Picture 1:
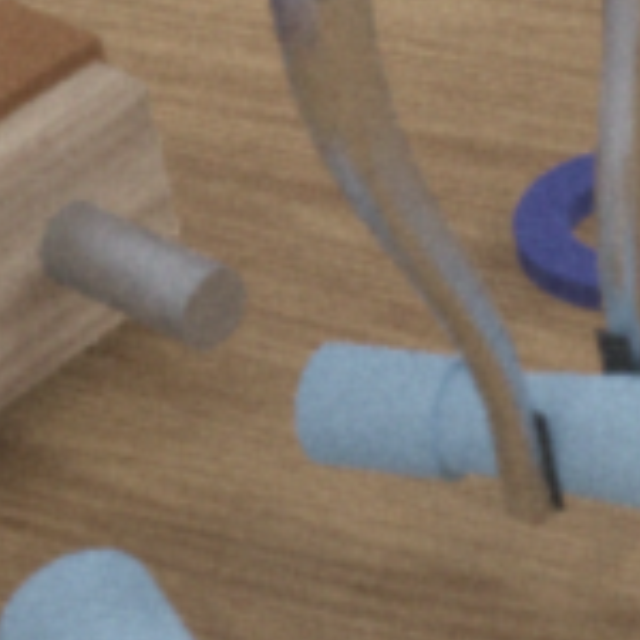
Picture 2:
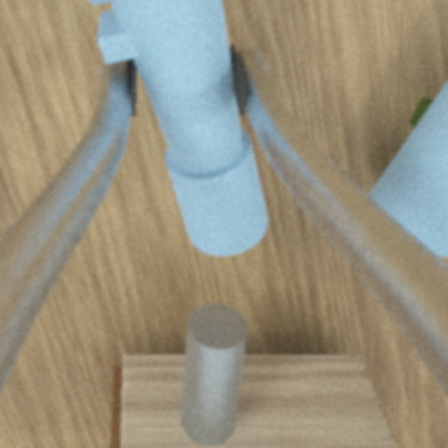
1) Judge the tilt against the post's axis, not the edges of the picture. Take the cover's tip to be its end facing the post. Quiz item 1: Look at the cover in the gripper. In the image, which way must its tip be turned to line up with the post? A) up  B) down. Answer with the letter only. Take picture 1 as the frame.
A
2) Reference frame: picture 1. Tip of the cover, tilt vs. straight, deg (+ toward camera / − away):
5.8°
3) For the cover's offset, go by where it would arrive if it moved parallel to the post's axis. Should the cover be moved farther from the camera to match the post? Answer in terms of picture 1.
No
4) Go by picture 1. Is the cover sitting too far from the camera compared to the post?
Yes
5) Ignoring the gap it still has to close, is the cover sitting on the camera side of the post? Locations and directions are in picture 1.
No
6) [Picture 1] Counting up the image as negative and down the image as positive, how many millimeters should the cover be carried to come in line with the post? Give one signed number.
-4.7 mm
